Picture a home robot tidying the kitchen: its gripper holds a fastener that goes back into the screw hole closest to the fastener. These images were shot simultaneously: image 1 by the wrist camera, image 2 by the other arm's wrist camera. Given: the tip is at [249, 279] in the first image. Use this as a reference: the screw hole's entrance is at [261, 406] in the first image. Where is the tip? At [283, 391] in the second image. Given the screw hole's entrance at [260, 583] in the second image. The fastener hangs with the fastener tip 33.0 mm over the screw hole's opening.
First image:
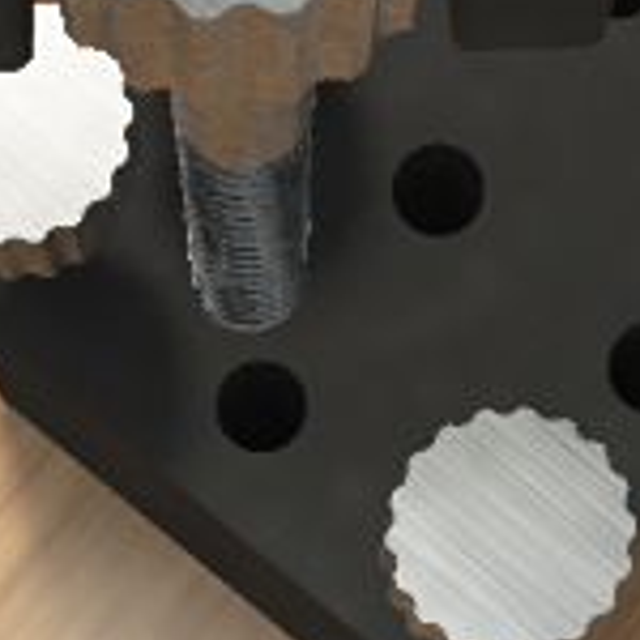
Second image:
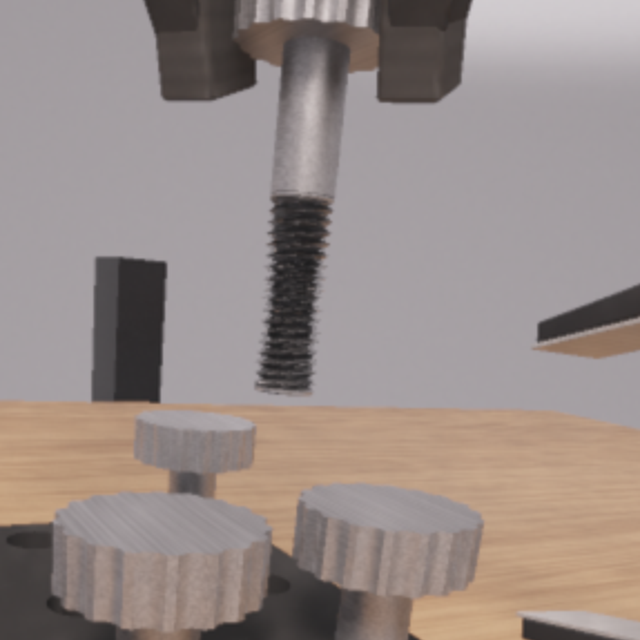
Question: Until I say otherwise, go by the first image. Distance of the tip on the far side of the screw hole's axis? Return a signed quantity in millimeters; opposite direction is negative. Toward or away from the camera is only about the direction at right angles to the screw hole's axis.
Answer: 0.0
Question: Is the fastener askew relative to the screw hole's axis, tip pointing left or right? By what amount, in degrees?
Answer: 0°
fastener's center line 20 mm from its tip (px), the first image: [245, 163]
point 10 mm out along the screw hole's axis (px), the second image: [266, 527]
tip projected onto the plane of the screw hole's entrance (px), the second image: [265, 584]
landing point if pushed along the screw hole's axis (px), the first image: [254, 406]
